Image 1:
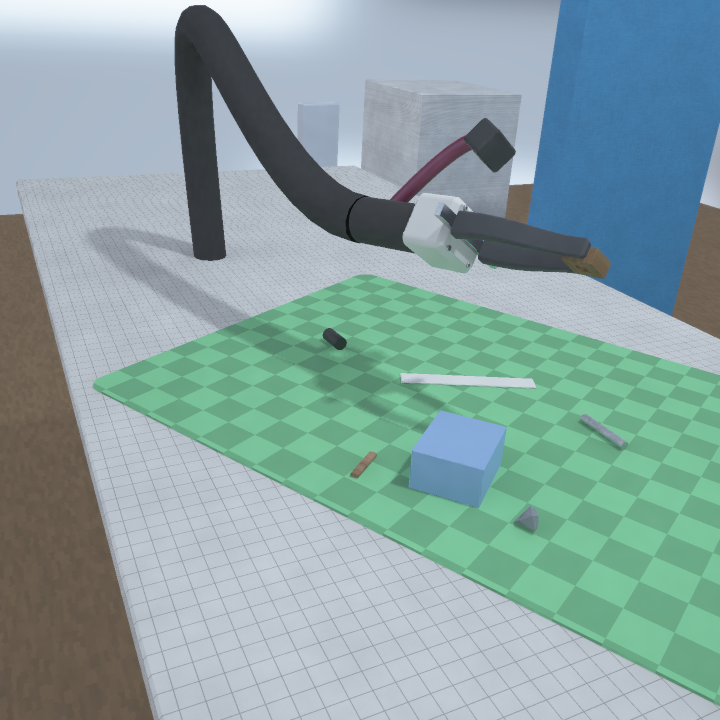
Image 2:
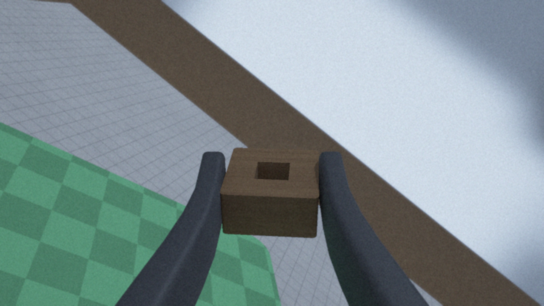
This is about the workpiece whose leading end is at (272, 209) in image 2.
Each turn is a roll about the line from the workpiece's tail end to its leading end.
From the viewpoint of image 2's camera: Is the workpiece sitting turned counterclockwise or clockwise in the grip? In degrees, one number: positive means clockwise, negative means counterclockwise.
4.6
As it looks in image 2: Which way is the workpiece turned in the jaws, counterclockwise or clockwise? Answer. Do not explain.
Clockwise
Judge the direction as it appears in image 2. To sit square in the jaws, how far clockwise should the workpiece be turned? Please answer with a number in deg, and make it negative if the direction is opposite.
-4.6
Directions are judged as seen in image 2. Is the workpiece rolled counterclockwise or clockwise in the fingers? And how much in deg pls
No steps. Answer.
4.6° clockwise
